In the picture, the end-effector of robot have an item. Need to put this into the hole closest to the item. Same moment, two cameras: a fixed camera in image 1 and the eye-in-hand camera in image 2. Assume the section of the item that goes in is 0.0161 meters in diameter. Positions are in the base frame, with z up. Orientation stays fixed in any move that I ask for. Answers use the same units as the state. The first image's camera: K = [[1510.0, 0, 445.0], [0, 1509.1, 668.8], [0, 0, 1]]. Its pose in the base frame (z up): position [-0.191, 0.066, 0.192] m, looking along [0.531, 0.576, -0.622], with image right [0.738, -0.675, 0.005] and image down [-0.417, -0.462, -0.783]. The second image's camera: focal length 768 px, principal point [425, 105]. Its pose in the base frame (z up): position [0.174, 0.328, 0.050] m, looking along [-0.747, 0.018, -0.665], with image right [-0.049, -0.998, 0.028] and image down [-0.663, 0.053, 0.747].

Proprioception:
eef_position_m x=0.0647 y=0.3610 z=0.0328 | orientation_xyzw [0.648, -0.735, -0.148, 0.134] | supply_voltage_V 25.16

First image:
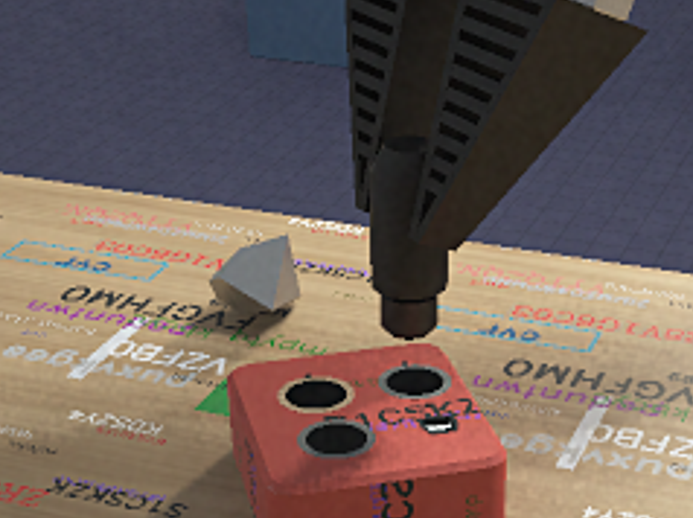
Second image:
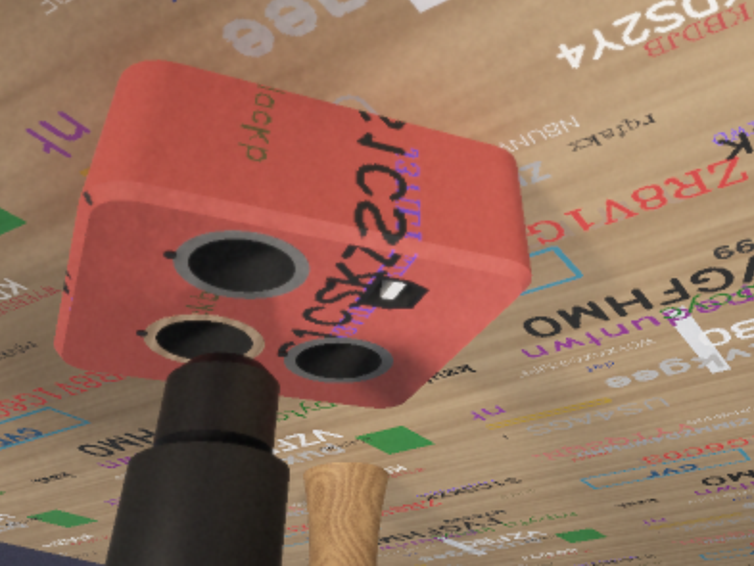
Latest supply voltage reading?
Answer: 25.16 V
